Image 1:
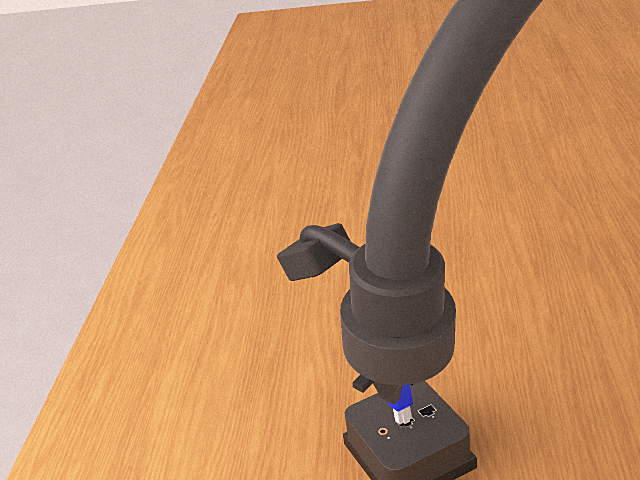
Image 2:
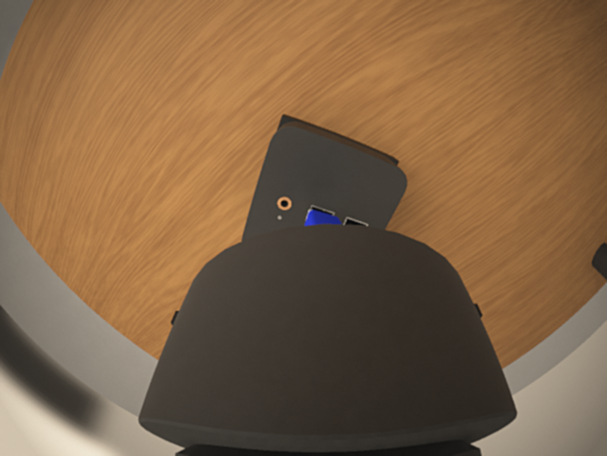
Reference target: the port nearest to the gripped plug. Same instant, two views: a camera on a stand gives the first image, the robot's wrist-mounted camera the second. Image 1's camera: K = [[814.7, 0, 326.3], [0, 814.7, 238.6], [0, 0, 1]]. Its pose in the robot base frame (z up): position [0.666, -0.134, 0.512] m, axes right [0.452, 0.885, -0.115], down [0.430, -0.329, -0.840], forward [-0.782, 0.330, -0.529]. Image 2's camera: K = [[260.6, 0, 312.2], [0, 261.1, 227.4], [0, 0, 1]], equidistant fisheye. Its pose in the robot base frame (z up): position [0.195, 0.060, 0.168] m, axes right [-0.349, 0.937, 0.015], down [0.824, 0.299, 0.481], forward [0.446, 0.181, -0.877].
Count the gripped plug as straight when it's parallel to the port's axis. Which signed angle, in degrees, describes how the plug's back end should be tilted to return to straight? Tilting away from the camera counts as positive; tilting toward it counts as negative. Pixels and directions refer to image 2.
+8°
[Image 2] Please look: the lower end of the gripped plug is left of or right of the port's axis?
left
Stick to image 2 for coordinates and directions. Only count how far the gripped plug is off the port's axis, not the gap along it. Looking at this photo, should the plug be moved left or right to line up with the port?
It should be moved right.
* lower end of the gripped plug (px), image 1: (403, 419)
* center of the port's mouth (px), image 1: (405, 420)
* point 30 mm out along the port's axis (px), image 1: (402, 392)
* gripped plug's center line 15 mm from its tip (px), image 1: (400, 404)
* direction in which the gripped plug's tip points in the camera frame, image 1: [0.18, 0.90, 0.40]
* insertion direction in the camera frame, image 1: [0.12, 0.84, 0.53]
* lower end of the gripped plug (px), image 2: (317, 217)
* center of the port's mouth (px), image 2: (320, 215)
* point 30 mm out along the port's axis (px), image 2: (323, 245)
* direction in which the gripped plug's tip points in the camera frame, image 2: [-0.07, -0.35, 0.94]
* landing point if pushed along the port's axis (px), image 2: (317, 215)
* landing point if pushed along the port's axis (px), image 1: (403, 422)
